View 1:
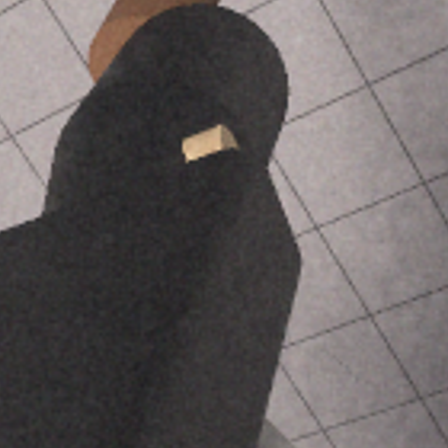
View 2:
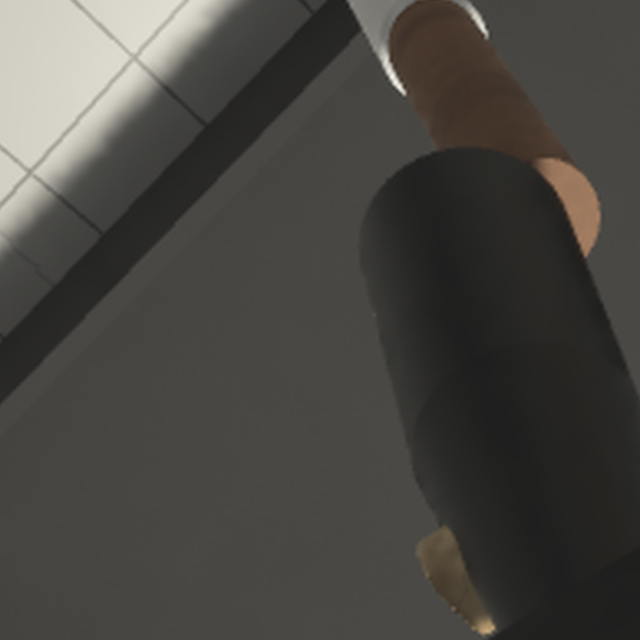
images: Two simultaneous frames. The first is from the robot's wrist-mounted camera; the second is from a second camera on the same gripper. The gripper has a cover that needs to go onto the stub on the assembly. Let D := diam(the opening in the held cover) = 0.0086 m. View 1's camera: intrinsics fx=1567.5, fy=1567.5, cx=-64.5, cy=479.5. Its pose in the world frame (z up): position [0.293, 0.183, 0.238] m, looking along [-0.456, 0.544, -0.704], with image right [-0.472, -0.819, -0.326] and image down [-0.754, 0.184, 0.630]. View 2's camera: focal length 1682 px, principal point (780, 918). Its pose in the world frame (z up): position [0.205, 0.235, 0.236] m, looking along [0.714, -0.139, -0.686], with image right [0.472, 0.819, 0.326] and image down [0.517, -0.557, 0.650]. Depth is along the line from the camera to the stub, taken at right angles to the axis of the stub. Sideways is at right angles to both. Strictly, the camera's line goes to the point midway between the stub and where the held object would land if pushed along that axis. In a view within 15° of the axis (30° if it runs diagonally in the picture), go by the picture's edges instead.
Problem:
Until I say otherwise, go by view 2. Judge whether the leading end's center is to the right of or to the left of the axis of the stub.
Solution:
left
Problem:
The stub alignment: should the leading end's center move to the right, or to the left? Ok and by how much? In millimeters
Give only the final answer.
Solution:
5.2 mm right
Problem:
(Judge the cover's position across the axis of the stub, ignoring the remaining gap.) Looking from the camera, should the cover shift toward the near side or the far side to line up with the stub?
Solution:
Far side
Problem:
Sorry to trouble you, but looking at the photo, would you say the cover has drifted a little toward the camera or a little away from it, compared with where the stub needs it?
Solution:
toward
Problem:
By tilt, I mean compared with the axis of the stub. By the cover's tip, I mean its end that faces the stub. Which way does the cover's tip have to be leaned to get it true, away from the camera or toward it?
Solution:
Away
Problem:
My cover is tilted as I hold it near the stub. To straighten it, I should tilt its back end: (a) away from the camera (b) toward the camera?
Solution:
b
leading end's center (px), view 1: (198, 93)
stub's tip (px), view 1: (135, 63)
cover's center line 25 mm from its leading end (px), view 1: (141, 201)
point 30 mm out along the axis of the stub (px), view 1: (29, 263)
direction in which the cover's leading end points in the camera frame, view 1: [0.29, -0.48, 0.83]
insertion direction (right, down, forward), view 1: [0.33, -0.63, 0.70]
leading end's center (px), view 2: (466, 246)
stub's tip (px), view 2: (542, 219)
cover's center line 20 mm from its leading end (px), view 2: (529, 440)
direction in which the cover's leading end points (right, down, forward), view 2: [-0.29, -0.78, 0.55]
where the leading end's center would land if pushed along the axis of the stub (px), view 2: (457, 229)
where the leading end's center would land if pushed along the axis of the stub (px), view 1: (206, 75)
